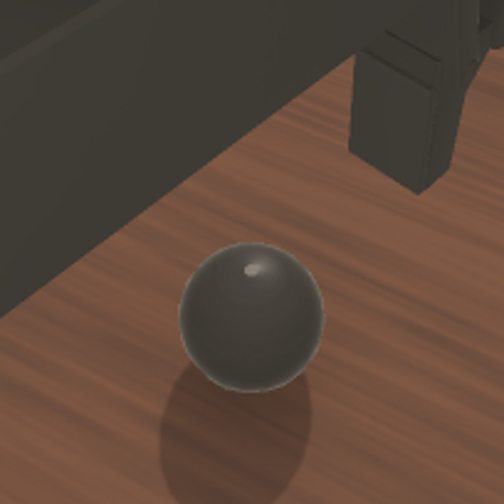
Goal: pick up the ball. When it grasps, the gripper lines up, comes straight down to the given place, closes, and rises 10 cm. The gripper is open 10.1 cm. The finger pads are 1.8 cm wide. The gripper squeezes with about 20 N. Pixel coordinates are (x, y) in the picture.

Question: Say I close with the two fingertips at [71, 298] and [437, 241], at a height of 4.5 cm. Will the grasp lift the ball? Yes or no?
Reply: No
